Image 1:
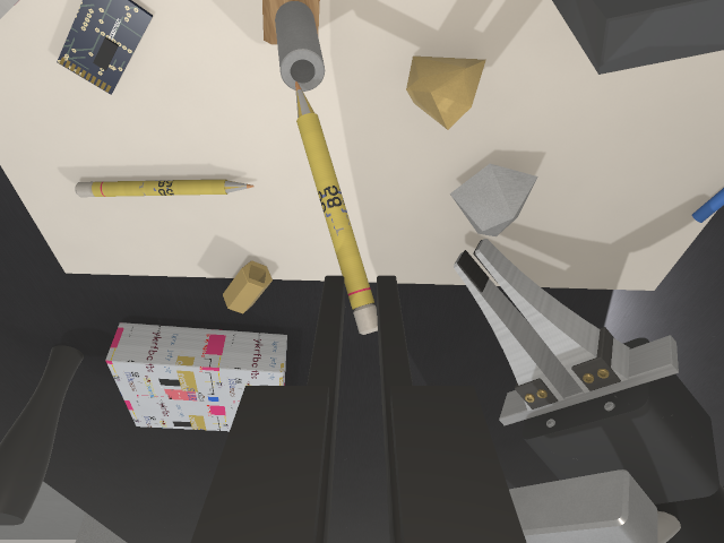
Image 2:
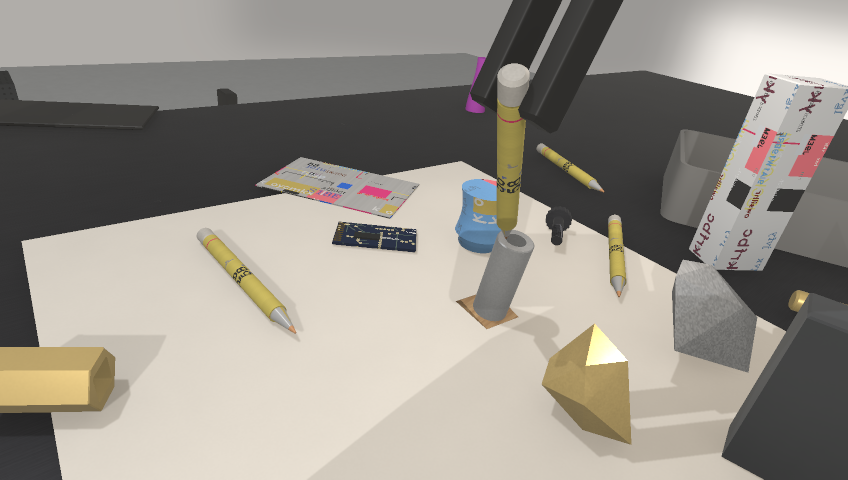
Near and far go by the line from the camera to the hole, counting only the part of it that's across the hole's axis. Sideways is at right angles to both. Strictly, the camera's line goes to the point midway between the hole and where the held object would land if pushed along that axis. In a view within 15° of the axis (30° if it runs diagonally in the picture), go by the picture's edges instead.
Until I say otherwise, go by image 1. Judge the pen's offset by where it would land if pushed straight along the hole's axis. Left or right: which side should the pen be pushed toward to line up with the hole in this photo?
right

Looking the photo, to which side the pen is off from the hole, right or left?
Left

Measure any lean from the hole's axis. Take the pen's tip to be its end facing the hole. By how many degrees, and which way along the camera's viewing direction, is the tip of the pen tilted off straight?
32° toward the camera

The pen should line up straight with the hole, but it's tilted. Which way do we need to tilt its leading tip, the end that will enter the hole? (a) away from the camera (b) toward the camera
a

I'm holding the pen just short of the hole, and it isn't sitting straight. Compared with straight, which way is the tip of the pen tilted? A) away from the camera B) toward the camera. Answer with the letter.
B

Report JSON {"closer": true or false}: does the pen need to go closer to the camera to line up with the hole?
{"closer": true}

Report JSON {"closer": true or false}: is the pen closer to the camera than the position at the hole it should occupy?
{"closer": false}

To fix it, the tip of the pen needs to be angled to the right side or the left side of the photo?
It needs to be angled to the right side.

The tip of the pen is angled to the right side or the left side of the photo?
It is angled to the left side.

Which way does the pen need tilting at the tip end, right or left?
Right
